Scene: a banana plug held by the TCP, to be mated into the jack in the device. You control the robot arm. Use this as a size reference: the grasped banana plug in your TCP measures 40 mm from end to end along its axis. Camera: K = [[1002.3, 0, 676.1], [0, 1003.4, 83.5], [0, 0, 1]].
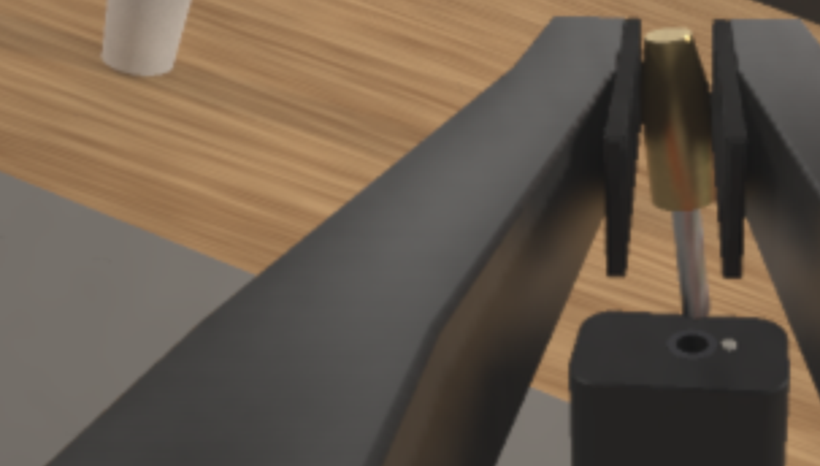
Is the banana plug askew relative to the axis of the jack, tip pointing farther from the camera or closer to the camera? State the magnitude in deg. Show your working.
Tip at x=696, y=314
30 mm back along its center line: x=676, y=111
If it were straight, that would be at x=700, y=109
The difference has a component of 0.5 px closer to the camera
At about 2.77 px/mm, that's 0.5 / 2.77 = 0.2 mm
Its back end leans asin(0.2 / 30) = 0° that way
=> 0°
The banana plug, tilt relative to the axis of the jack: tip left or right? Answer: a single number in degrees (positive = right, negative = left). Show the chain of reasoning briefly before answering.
Tip at x=696, y=314
30 mm back along its center line: x=676, y=111
If it were straight, that would be at x=700, y=109
The difference has a component of 24.6 px left
At about 7.85 px/mm, that's 24.6 / 7.85 = 3.1 mm
Its back end leans asin(3.1 / 30) = 6° that way, so its tip points right
=> 6
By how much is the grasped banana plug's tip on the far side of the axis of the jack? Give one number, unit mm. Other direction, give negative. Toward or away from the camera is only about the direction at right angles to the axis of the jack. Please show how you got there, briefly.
Tip at x=696, y=314, jack at x=692, y=344
Gap along the axis ≈ 4.5 mm
Pushed straight in, it lands at x=696, y=343
Its miss has a component of 1.1 px farther from the camera
Scale that way ≈ 4.13 px/mm
Offset = 1.1 / 4.13 = 0.3 mm
=> 0.3
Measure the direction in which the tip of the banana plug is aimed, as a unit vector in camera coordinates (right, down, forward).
[0.09, 0.94, 0.33]
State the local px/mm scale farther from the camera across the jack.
4.1
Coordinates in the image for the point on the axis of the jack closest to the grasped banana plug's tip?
x=692, y=315
